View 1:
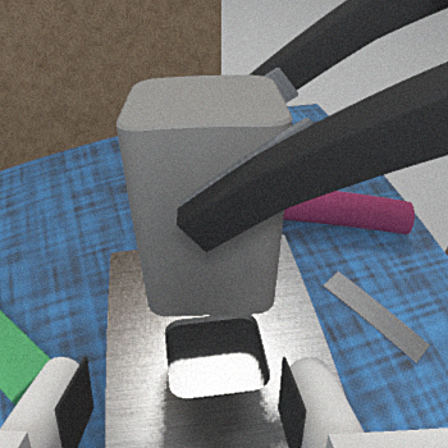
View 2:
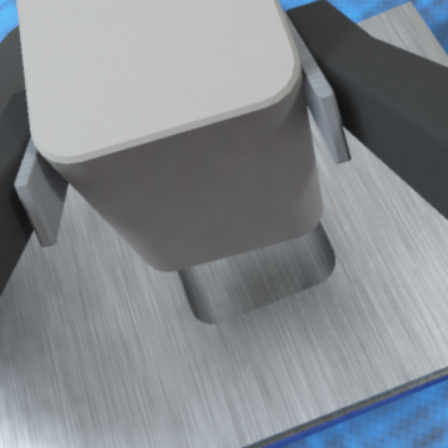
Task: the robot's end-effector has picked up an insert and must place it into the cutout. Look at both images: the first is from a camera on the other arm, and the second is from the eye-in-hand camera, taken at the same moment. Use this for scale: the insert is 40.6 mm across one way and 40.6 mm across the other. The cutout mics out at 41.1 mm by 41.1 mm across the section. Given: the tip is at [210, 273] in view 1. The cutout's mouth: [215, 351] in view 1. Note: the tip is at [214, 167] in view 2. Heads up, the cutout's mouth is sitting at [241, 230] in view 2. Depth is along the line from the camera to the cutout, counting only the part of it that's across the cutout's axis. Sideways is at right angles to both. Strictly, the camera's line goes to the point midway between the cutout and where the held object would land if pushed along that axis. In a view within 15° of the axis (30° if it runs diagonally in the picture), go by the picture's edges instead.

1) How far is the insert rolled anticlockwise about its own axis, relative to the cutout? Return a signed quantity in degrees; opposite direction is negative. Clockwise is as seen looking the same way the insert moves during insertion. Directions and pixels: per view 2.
-7
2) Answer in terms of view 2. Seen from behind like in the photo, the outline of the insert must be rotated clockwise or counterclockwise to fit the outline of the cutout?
counterclockwise
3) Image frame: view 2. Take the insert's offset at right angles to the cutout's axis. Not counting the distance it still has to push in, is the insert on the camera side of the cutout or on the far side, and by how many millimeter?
On the far side, 0.9 mm.
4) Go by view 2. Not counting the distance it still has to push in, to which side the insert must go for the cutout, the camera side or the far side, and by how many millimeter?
To the camera side, 0.9 mm.
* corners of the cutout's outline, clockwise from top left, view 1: [163, 321], [254, 310], [274, 386], [170, 399]
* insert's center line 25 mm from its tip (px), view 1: [208, 212]
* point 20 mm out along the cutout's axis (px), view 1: [214, 320]
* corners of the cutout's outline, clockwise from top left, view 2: [149, 191], [281, 138], [345, 273], [197, 333]
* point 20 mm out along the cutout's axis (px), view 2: [229, 206]
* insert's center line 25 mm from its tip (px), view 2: [192, 120]
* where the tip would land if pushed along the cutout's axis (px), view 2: [242, 226]
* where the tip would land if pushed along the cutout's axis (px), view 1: [213, 350]
